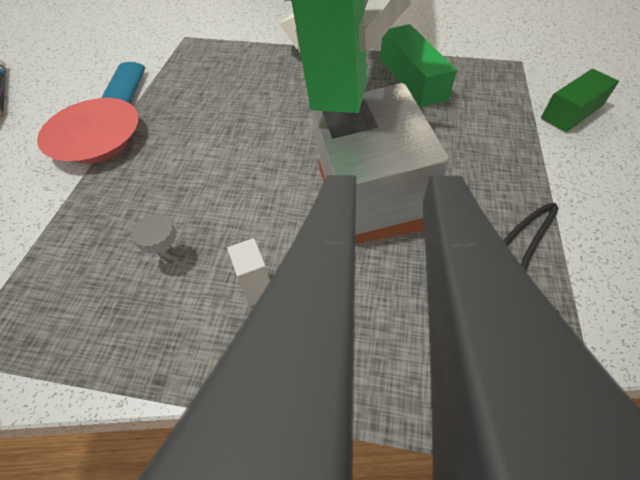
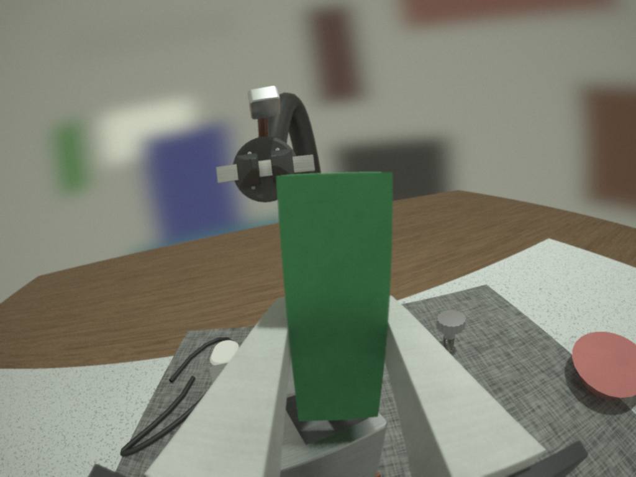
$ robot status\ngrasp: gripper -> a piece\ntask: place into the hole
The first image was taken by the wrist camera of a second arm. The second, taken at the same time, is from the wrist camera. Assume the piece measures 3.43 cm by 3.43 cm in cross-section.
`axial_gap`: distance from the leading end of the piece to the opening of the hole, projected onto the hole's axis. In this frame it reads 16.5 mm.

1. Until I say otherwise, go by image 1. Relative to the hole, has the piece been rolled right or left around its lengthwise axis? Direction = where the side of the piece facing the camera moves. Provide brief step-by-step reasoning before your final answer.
Across its tip, its midline runs from (316, 94) to (362, 96)
Matched to the hole, that would run from (316, 101) to (362, 90)
So it's rolled about 26° left
So: left
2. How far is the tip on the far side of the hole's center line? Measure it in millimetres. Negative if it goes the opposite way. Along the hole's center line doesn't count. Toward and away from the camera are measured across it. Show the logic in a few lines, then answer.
Image 1: tip at (339, 95), hole at (349, 118)
Image 2: tip at (336, 393), hole at (322, 409)
Let g be the gap along the axis, d the offset away from image 1's camera, and s the offset to the right in image 1
s ≈ -6.0 mm
In image 1 it looks 16.2 mm out along the axis: 0.78 g + 0.63 d + 0.01 s = 16.2
In image 2 it looks 7.8 mm out along the axis: 0.65 g - 0.74 d - 0.17 s = 7.8
Solving: g = 16.5 mm, d = 5.4 mm
So: 5.4
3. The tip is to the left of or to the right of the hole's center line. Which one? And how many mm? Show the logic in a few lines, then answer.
Tip at (339, 95), hole at (349, 118)
Gap along the axis ≈ 16.5 mm
Pushed straight in, it lands at (340, 114)
Its miss has a component of 8.0 px left
Scale that way ≈ 1.34 px/mm
Offset = 8.0 / 1.34 = 6.0 mm
So: left, 6.0 mm
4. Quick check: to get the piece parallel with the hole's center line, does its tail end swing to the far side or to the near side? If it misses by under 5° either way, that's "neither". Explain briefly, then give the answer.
If it were straight, the piece would be seen about 54° from end-on
It's seen about 53° from end-on
Its tail end leans 54 - 53 = 1° to the near side, so its tip points to the far side
So: neither
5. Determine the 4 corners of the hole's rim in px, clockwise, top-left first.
(321, 109), (365, 99), (378, 127), (332, 139)
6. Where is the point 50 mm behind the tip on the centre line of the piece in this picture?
(332, 26)
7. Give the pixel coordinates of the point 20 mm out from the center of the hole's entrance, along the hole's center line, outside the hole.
(347, 95)
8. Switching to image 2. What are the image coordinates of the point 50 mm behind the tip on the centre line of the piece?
(335, 303)
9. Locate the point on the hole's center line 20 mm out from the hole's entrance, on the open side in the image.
(321, 384)
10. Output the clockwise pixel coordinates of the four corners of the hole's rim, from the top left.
(280, 399), (335, 380), (368, 418), (305, 445)
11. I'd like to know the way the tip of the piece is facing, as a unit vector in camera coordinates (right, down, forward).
[0.04, 0.97, 0.22]
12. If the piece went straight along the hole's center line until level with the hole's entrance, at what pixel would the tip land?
(336, 414)
